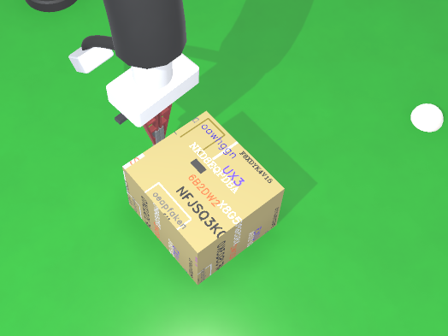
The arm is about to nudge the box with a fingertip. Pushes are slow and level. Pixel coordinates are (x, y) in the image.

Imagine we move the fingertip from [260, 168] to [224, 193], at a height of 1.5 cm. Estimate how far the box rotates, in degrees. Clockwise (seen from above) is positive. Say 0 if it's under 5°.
0
